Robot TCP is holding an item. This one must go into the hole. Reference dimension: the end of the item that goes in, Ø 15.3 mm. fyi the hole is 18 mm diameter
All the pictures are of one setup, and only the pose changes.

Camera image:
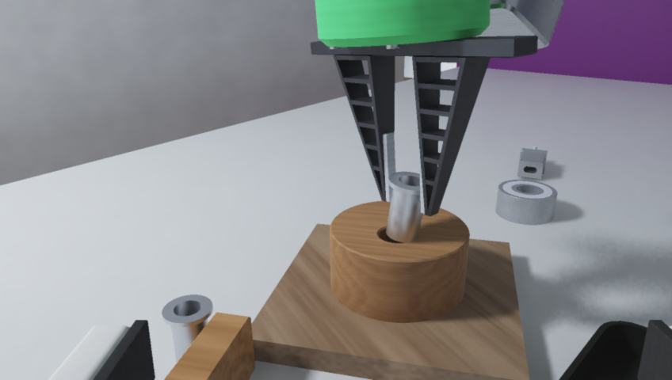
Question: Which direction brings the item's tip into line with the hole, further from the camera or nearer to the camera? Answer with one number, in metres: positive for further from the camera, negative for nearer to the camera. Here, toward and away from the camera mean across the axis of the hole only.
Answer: 0.002
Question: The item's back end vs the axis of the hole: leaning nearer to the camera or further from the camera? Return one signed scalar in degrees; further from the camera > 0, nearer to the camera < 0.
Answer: -3
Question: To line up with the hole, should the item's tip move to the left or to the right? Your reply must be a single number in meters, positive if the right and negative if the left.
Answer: -0.002

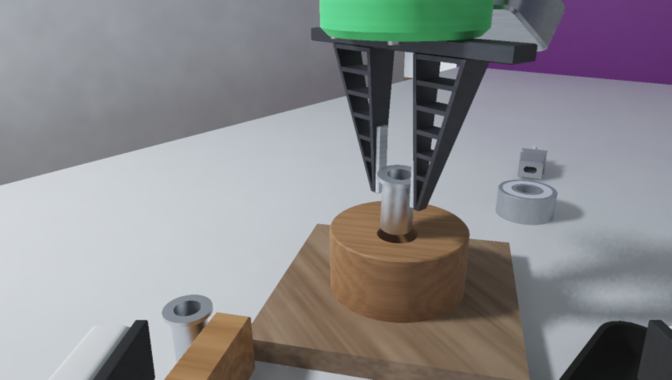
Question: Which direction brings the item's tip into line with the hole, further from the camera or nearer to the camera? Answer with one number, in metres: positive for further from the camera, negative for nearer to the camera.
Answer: -0.002
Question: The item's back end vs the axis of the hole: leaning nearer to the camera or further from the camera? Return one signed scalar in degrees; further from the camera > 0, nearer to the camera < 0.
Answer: -6
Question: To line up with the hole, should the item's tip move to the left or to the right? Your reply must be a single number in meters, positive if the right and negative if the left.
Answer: 0.001
